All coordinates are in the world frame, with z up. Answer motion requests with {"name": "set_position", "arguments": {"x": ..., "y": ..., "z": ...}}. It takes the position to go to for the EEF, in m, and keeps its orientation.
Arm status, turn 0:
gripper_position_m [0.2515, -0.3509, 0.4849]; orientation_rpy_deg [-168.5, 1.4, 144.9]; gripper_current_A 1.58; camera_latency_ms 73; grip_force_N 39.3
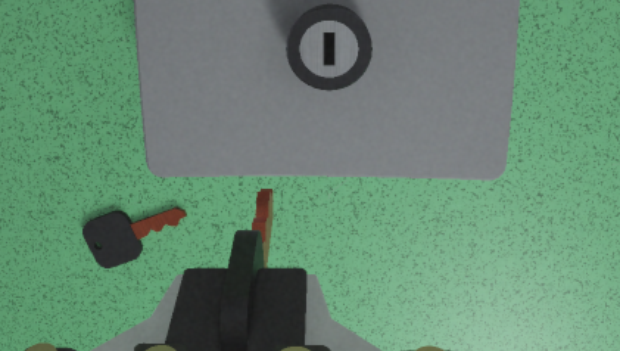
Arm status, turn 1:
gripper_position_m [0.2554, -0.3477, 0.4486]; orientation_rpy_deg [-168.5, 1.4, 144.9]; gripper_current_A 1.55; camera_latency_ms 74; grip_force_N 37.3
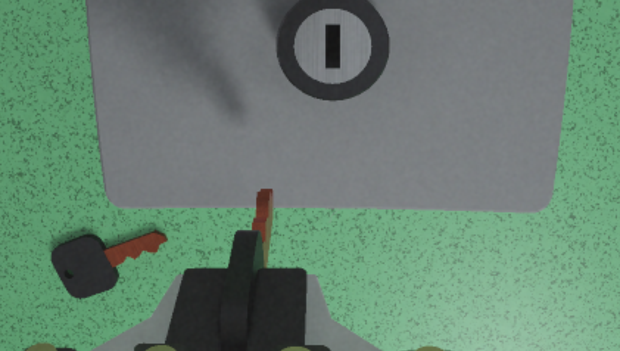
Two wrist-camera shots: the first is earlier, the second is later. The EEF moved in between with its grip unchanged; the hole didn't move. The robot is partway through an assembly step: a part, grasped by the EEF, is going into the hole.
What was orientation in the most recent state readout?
[-168.5, 1.4, 144.9]

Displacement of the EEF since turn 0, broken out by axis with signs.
[0.0039, 0.0032, -0.0363]

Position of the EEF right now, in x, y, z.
[0.2554, -0.3477, 0.4486]
